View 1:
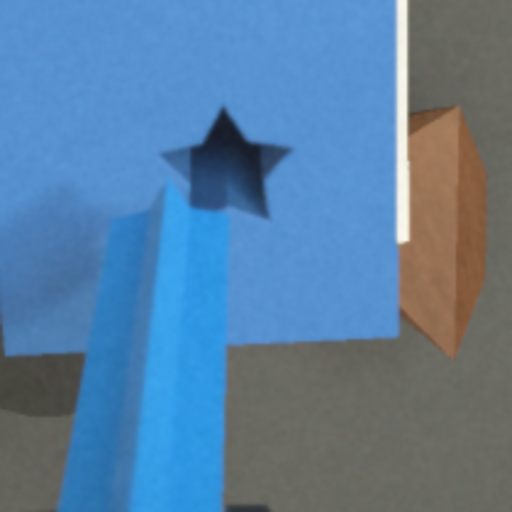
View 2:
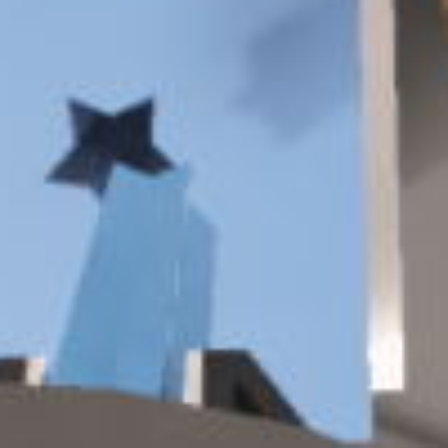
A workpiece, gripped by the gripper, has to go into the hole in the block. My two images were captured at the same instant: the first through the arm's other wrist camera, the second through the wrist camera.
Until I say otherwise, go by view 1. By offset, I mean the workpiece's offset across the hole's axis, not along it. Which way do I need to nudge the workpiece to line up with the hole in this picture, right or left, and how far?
Right, 6 mm

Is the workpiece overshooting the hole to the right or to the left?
left

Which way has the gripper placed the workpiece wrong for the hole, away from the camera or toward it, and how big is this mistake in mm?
Toward the camera, 2 mm.

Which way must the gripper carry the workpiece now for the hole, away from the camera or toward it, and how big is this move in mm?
Away from the camera, 2 mm.

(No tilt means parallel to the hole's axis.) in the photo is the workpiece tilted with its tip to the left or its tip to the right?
right

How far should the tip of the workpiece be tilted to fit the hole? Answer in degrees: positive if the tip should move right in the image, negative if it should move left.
-2°

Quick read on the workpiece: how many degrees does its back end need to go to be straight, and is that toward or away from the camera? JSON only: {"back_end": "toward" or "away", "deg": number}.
{"back_end": "away", "deg": 3}

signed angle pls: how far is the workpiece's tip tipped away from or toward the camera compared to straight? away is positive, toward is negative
+3°

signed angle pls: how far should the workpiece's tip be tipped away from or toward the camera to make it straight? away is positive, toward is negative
-3°
